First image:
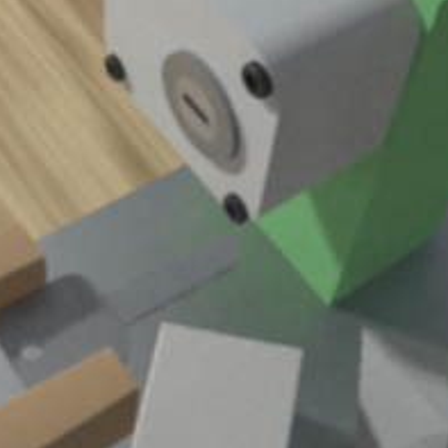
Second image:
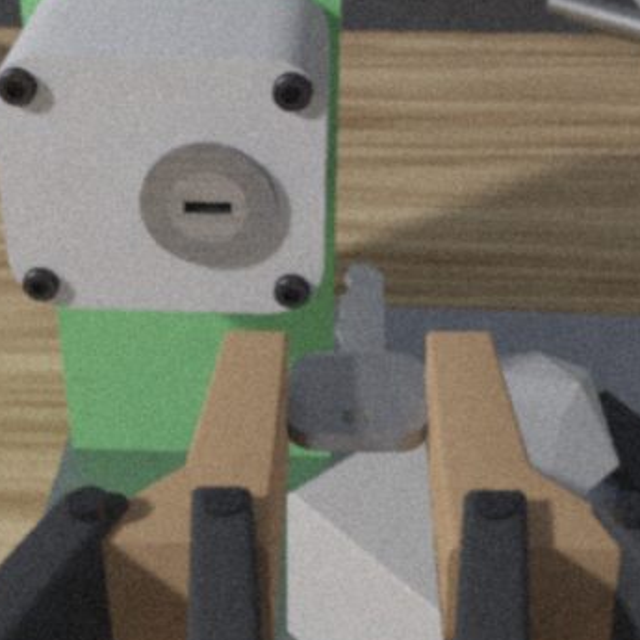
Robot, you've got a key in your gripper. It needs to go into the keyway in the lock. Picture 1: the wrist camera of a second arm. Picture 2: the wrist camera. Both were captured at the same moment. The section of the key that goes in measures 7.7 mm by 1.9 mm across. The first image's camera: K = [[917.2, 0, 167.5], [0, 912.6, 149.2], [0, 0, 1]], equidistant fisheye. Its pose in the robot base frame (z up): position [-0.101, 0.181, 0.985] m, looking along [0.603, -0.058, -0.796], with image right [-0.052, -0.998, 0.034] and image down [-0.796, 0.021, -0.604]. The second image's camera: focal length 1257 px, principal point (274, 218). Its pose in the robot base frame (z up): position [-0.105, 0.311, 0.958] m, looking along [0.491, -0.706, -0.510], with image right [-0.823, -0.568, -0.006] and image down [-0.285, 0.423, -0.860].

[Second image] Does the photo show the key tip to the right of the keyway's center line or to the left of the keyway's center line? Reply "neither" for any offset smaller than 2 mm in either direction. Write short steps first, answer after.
Tip at (359, 269), keyway at (207, 207)
Gap along the axis ≈ 9.5 mm
Pushed straight in, it lands at (359, 238)
Its miss has a component of 154.1 px to the right
Scale that way ≈ 5.84 px/mm
Offset = 154.1 / 5.84 = 26.4 mm
Answer: right

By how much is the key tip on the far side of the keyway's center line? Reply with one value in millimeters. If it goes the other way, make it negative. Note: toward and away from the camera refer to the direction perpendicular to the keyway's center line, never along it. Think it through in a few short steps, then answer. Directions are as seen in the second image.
The second image: tip at (359, 269), keyway at (207, 207)
The first image: tip at (234, 243), keyway at (196, 108)
Let g be the gap along the axis, d the offset away from the second image's camera, and s the offset to the right in the second image
s ≈ 26.4 mm
In the second image it looks 4.9 mm out along the axis: 0.51 g + 0.85 d - 0.1 s = 4.9
In the first image it looks 4.8 mm out along the axis: 0.91 g + 0.36 d - 0.19 s = 4.8
Solving: g = 9.5 mm, d = 3.1 mm
Answer: 3.1

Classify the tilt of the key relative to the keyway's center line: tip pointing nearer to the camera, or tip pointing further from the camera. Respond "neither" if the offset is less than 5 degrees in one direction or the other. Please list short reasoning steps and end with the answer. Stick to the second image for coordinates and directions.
If it were straight, the key would be seen about 33° from end-on
It's seen about 31° from end-on
Its rear end leans 33 - 31 = 2° nearer to the camera, so its tip points further from the camera
Answer: neither

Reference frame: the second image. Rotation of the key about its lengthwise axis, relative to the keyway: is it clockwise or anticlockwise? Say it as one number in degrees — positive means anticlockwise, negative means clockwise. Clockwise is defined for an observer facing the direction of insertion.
2
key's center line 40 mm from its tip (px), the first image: (40, 348)
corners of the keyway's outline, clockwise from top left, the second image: (183, 201), (231, 202), (231, 214), (184, 213)
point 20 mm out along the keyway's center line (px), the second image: (194, 271)
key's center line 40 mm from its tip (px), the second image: (357, 418)
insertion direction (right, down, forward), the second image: [0.06, -0.51, 0.86]
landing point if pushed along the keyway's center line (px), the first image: (275, 219)

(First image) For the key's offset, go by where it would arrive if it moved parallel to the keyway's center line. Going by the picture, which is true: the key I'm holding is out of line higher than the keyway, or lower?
lower

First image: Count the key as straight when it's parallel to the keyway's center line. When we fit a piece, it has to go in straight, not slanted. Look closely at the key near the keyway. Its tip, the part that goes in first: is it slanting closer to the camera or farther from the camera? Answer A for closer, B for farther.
B

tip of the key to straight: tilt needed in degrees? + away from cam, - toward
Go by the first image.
-2°

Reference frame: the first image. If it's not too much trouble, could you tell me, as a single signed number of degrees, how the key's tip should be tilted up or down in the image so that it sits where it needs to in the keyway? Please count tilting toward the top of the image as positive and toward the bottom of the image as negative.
+2°

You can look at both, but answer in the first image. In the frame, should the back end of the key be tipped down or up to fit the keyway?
down
